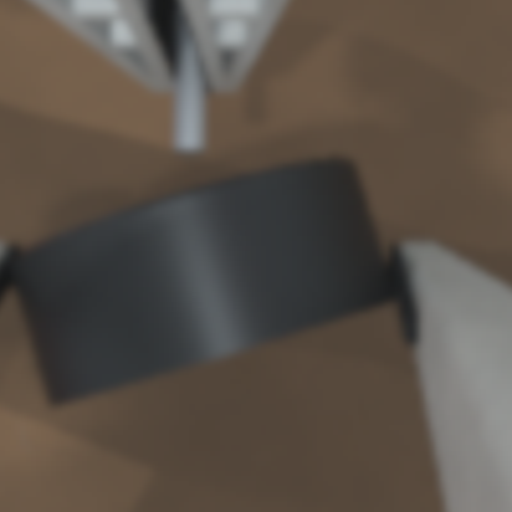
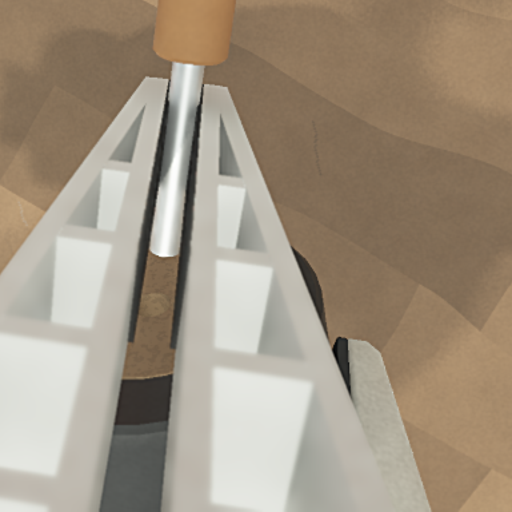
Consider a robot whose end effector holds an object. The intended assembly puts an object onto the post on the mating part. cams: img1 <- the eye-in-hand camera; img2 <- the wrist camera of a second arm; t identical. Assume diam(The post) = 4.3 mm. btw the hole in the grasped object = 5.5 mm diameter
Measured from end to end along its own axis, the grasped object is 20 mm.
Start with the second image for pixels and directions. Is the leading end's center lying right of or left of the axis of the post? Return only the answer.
left
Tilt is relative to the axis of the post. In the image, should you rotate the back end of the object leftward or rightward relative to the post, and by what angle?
Leftward, 17.0°
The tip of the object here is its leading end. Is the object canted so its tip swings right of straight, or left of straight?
Left
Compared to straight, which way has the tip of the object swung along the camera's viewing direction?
Toward the camera
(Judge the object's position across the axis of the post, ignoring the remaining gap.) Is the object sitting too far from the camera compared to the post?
No
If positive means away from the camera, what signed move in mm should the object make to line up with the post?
+1 mm
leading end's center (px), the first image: (183, 211)
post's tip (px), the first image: (189, 151)
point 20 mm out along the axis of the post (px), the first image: (187, 296)
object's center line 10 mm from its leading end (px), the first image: (204, 282)
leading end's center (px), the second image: (152, 304)
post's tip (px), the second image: (164, 249)
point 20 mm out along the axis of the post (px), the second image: (148, 369)
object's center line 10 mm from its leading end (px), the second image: (165, 358)
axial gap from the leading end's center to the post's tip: 9 mm
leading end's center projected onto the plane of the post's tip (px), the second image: (159, 252)
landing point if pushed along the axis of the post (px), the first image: (184, 149)
